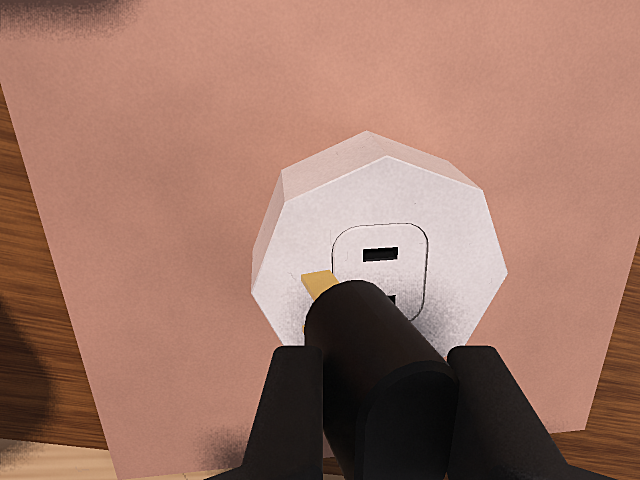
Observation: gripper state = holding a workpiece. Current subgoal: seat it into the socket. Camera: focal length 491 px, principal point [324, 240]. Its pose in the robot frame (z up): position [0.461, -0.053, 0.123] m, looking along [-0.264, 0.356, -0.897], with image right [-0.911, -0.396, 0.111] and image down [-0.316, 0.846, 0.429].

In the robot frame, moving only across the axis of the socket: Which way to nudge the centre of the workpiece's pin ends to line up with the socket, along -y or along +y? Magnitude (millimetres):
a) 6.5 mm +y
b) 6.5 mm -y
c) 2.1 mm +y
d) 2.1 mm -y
b

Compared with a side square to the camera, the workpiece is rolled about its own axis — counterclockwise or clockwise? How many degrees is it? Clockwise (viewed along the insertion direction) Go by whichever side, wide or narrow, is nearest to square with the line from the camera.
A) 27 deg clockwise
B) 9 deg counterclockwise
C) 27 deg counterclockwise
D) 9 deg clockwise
A

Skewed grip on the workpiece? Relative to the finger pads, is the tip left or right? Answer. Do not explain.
Left

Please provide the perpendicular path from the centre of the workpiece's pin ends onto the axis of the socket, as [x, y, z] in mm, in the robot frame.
[-14.2, -6.5, 0.0]

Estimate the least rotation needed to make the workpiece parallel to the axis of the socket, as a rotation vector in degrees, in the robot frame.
[-6, 12, 0]

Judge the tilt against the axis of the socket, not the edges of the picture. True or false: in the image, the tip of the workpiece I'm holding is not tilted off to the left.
False

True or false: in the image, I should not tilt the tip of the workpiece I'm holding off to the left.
True

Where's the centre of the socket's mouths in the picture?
[379, 278]

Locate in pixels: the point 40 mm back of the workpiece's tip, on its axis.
[402, 437]

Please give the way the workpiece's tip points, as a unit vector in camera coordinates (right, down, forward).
[-0.34, -0.40, 0.85]

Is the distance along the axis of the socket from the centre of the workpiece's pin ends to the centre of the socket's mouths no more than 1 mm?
No

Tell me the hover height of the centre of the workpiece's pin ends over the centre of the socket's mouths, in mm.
6.9 mm

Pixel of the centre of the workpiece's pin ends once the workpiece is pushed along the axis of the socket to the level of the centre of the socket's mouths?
[312, 283]

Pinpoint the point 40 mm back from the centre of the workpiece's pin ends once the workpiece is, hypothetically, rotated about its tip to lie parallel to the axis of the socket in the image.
[341, 450]
